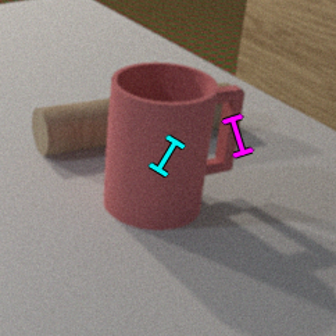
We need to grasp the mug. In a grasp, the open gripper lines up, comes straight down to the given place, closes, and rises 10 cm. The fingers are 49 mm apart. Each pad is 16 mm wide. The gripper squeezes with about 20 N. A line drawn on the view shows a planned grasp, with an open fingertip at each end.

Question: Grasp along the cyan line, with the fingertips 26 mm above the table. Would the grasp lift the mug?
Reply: Yes
